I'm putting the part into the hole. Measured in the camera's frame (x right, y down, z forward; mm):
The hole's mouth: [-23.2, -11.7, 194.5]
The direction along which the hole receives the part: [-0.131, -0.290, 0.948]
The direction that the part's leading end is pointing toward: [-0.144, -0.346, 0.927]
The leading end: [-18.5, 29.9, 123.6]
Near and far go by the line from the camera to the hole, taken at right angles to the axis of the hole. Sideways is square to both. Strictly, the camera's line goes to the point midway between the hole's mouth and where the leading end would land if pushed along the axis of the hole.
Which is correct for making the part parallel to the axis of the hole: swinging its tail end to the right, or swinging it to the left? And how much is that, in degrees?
left, 0.9 deg
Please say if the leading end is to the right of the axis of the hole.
no
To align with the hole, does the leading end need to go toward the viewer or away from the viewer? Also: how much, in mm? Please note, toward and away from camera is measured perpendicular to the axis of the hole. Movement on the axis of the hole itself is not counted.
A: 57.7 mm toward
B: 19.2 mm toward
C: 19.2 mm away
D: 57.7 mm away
B
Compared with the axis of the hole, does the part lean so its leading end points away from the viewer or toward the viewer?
toward
